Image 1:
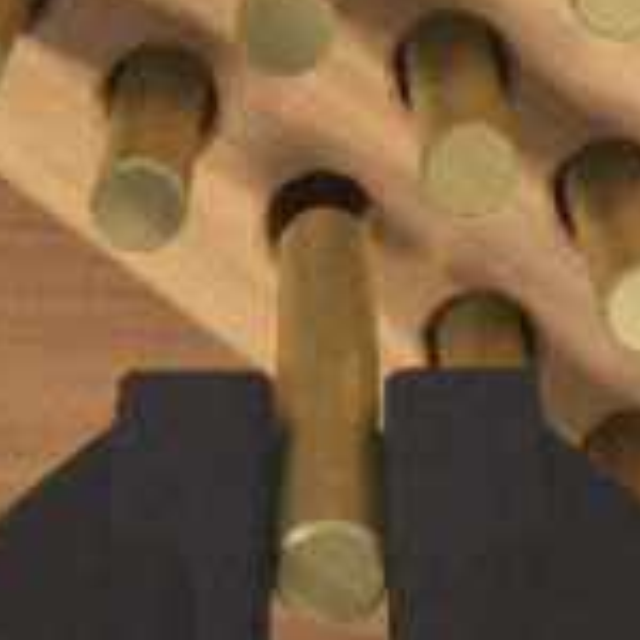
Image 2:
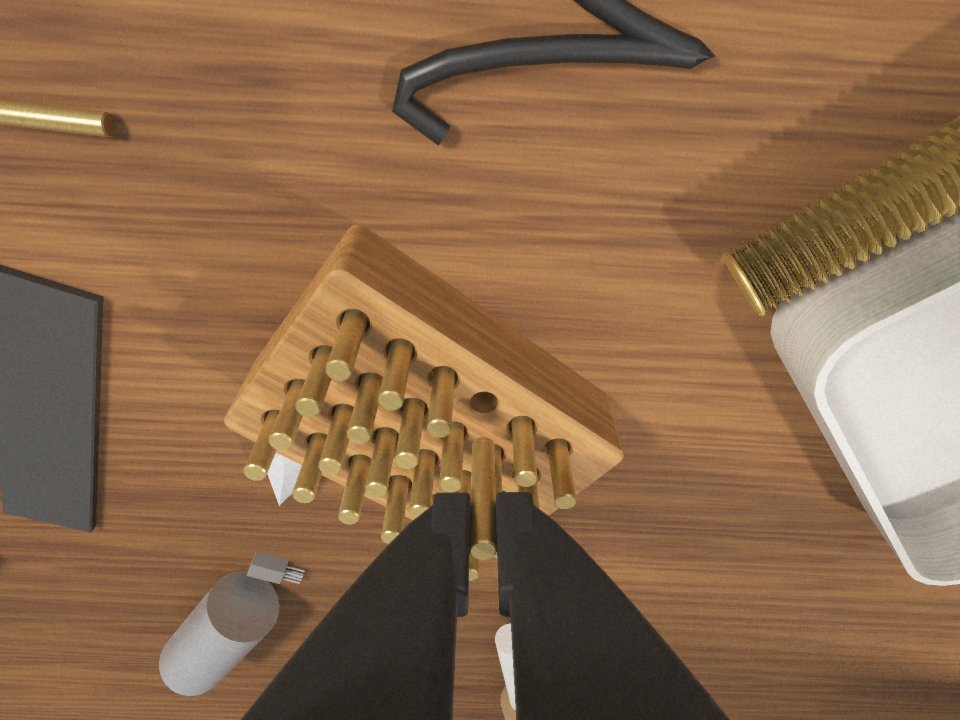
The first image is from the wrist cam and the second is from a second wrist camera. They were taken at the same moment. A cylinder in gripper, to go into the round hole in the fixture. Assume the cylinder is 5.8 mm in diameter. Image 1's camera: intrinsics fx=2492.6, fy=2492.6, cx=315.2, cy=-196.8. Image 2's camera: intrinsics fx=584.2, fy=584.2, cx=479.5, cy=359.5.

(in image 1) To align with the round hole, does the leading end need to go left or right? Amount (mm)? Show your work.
Leading end at [325, 248], round hole at [321, 227]
Gap along the axis ≈ 12.6 mm
Pushed straight in, it lands at [324, 179]
Its miss has a component of 3.8 px right
Scale that way ≈ 14.89 px/mm
Offset = 3.8 / 14.89 = 0.3 mm
So: 0.3 mm left
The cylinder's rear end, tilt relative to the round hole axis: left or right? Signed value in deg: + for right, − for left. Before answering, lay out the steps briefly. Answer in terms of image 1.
Leading end at [325, 248]
30 mm back along its center line: [329, 516]
If it were straight, that would be at [328, 464]
The difference has a component of 0.9 px right
At about 19.85 px/mm, that's 0.9 / 19.85 = 0.0 mm
Its rear end leans asin(0.0 / 30) = 0° that way
So: 0
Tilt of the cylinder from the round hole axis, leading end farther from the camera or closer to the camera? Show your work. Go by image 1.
If it were straight, the cylinder would be seen about 21° from end-on
It's seen about 26° from end-on
Its rear end leans 26 - 21 = 5° farther from the camera, so its leading end points closer to the camera
So: closer
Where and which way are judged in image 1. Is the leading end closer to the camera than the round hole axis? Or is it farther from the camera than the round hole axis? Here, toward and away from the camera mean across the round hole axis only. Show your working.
Image 1: leading end at [325, 248], round hole at [321, 227]
Image 2: leading end at [483, 445], round hole at [484, 404]
Let g be the gap along the axis, d the offset away from image 1's camera, and s the offset to the right in image 1
s ≈ 0.3 mm
In image 1 it looks 1.2 mm out along the axis: 0.35 g + 0.94 d = 1.2
In image 2 it looks 10.7 mm out along the axis: 0.64 g - 0.77 d = 10.7
Solving: g = 12.6 mm, d = -3.4 mm
So: closer
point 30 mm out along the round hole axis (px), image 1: [323, 419]
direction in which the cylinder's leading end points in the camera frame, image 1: [0.00, -0.28, 0.96]
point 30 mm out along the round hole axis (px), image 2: [484, 486]
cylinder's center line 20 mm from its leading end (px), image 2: [483, 499]
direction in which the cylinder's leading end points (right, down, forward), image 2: [0.01, -0.50, 0.86]
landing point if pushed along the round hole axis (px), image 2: [483, 413]
